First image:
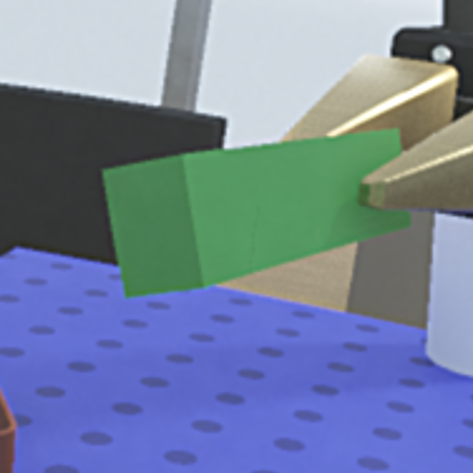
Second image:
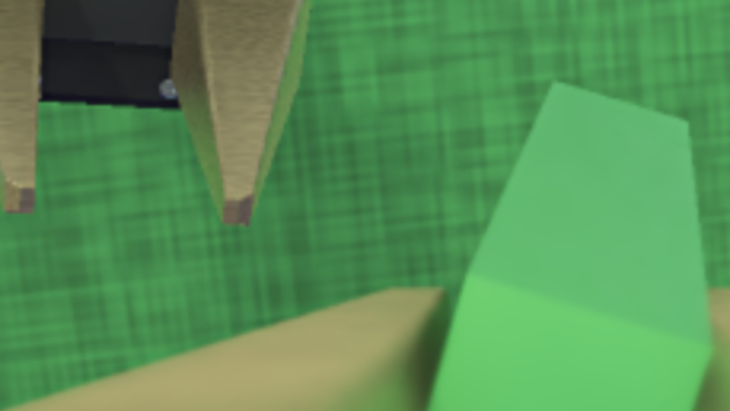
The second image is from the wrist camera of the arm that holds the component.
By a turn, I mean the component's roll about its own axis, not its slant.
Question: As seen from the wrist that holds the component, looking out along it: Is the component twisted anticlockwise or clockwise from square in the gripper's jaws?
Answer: Clockwise
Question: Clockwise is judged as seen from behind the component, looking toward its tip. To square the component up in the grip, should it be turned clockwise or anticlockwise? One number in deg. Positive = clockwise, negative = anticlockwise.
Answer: -16
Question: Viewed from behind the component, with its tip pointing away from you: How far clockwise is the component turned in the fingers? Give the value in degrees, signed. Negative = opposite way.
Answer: +16
